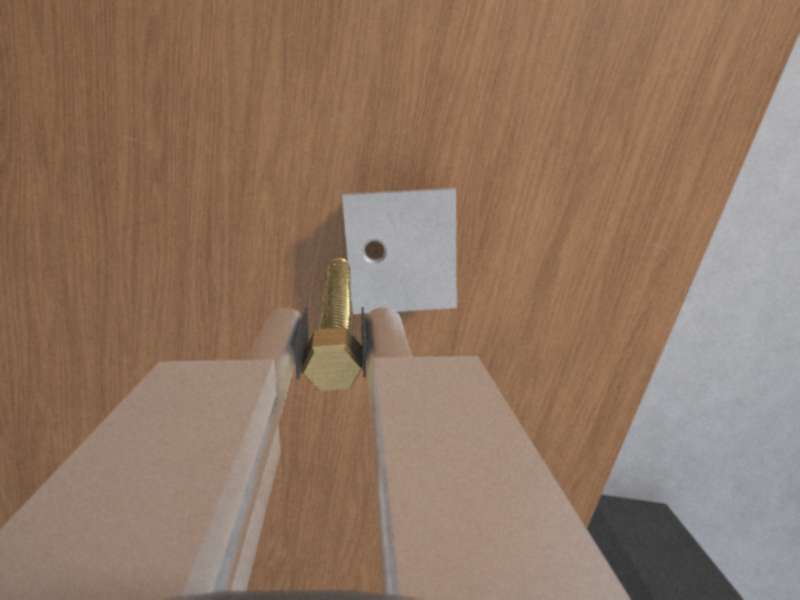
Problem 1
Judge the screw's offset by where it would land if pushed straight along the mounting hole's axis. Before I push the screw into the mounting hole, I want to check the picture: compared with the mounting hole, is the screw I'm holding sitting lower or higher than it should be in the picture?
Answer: higher

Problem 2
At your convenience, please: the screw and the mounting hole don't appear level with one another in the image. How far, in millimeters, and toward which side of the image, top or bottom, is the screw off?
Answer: Toward the top, 7 mm

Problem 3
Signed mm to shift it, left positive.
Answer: -13 mm

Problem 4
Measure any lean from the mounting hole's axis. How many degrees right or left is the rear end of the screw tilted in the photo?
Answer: 3° right.

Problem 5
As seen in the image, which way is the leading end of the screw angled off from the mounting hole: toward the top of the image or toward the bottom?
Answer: top
